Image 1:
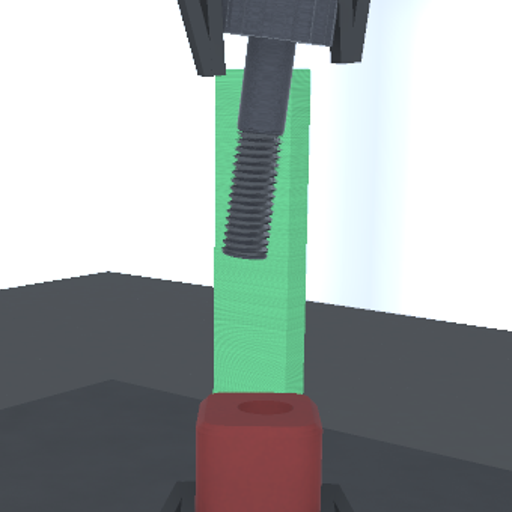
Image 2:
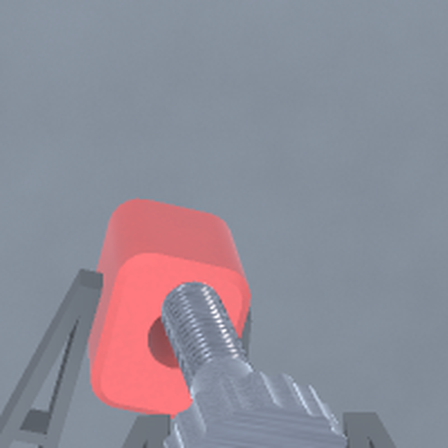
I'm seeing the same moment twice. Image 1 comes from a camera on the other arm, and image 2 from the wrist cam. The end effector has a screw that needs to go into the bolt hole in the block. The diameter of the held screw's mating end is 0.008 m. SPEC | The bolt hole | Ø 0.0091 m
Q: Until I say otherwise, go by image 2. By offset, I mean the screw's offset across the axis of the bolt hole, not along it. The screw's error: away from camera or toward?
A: Toward the camera.
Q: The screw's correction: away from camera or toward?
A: Away from the camera.
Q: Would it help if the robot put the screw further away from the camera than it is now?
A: Yes
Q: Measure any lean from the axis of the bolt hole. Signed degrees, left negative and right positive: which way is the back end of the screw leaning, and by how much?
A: +5°
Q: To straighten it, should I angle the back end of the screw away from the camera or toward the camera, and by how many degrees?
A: Toward the camera, 6 degrees
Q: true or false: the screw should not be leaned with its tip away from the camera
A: false
